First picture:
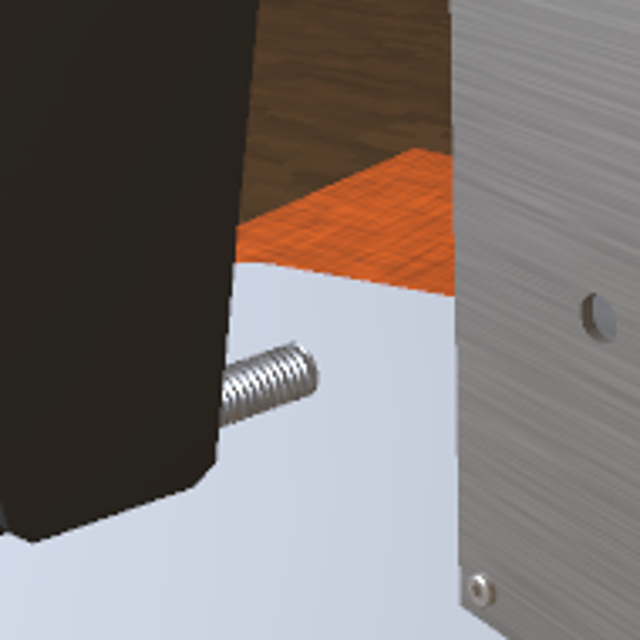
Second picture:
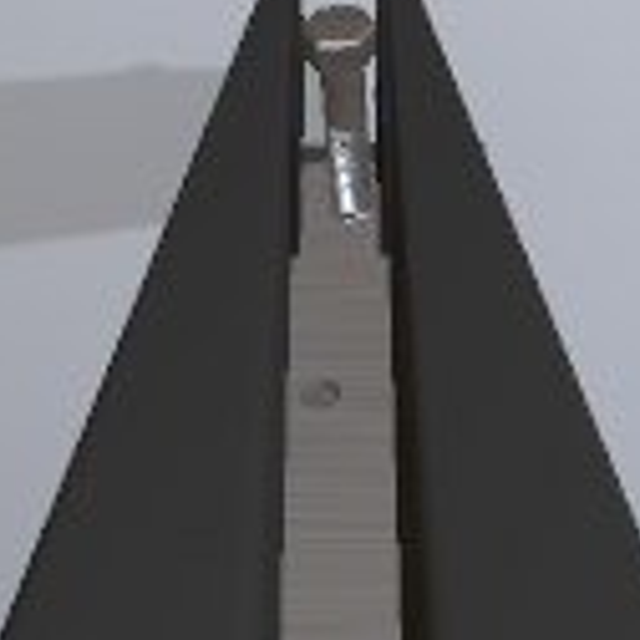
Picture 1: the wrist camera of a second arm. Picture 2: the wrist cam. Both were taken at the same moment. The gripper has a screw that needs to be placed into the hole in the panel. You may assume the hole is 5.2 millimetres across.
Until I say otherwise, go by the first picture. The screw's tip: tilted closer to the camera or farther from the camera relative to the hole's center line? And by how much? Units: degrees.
Farther, 2 degrees
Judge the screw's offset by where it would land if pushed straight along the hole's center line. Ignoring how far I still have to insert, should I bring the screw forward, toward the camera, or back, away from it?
I should bring it forward.
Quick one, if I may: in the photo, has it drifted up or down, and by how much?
Up, 4.6 mm
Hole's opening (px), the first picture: (598, 319)
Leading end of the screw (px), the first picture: (302, 368)
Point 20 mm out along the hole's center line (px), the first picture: (435, 377)
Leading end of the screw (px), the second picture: (353, 207)
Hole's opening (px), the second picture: (319, 394)
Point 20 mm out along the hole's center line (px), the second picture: (313, 267)
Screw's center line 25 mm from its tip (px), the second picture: (338, 23)
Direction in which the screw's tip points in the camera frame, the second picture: [0.07, 0.88, 0.46]
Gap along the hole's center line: 30.6 mm
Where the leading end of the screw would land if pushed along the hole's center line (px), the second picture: (359, 408)
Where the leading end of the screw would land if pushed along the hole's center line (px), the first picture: (565, 281)
